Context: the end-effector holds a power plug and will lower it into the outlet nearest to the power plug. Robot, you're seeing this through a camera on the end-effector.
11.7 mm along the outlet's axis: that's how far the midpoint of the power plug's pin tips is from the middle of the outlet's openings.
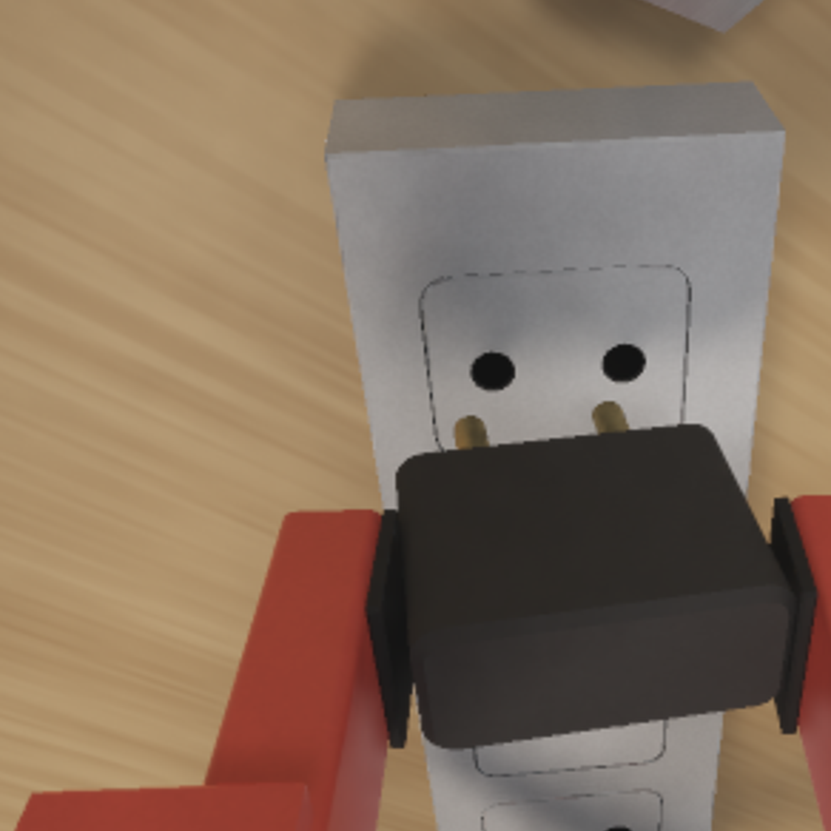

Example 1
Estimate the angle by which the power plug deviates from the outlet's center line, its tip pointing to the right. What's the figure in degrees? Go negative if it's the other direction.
-4
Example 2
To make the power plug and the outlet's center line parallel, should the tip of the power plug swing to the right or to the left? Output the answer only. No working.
right
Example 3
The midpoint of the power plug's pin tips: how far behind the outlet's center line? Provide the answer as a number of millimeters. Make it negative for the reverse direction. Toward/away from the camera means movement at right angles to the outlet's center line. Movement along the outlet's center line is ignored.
1
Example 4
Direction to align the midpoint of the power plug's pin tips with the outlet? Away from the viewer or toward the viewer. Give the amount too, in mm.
1 mm toward
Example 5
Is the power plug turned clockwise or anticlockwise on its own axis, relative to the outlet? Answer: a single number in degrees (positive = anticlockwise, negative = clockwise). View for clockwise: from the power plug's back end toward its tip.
0
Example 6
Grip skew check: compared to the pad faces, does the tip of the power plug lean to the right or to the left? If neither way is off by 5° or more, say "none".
left
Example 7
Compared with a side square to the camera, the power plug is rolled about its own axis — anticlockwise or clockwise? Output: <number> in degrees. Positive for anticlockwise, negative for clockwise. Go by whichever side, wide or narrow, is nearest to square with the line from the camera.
-11
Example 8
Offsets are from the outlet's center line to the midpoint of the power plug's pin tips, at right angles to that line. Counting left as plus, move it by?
-4 mm
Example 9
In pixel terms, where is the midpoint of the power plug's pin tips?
(538, 420)
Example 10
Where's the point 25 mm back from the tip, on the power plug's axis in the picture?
(569, 529)
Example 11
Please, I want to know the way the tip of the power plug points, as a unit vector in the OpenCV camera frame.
[-0.18, -0.63, 0.76]
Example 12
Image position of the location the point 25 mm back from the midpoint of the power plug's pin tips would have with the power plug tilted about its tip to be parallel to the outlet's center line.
(553, 535)
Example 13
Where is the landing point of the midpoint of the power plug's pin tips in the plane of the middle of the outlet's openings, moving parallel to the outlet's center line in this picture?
(532, 375)
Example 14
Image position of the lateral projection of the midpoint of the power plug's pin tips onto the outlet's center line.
(565, 412)
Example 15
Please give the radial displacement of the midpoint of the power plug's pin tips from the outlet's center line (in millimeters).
4
